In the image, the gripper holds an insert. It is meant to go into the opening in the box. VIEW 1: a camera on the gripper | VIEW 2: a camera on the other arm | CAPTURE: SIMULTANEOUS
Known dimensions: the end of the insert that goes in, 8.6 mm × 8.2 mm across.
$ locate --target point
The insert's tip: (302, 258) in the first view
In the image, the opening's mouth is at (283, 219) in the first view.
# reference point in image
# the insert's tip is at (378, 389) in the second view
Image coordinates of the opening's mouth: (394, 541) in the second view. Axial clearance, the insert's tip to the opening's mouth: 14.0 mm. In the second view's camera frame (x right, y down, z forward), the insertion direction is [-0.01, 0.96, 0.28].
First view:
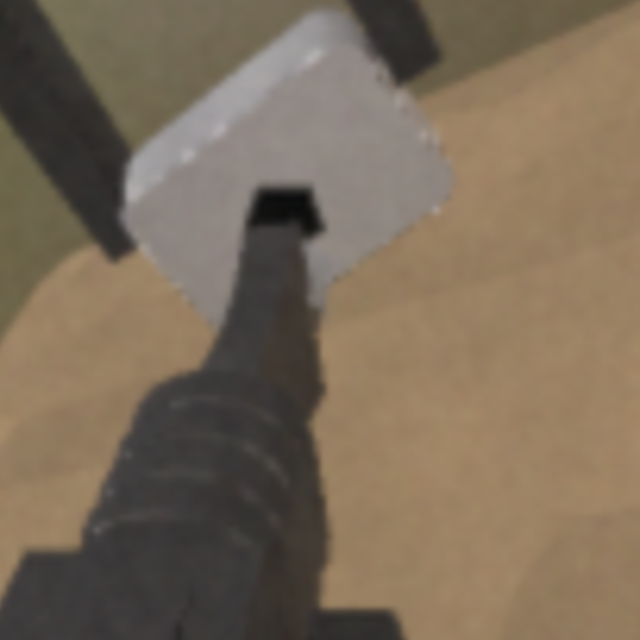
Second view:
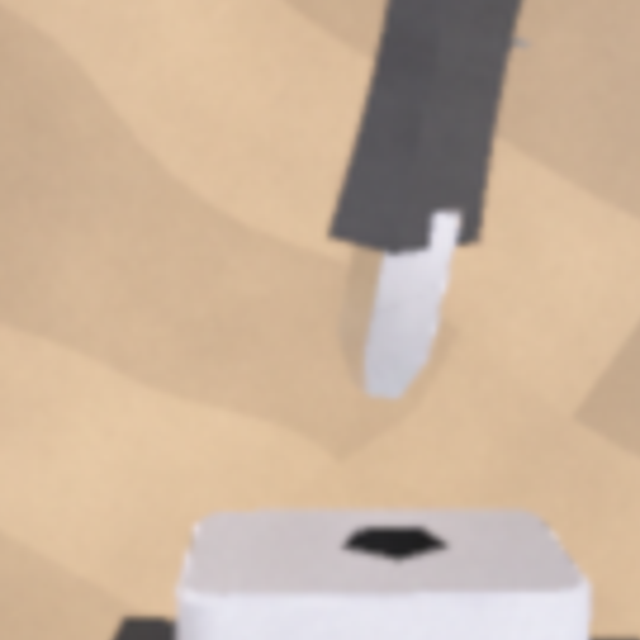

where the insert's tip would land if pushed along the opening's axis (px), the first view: (294, 211)
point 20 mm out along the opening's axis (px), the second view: (398, 320)
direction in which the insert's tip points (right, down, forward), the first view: [0.25, -0.52, 0.82]
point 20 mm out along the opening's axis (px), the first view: (294, 289)
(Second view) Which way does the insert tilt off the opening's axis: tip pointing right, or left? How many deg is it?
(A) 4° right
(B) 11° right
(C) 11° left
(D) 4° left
C
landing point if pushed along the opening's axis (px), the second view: (376, 542)
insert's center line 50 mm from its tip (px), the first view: (221, 520)
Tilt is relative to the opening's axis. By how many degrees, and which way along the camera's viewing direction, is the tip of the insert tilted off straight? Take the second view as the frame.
4° away from the camera
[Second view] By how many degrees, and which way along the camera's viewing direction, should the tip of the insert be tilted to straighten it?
4° toward the camera
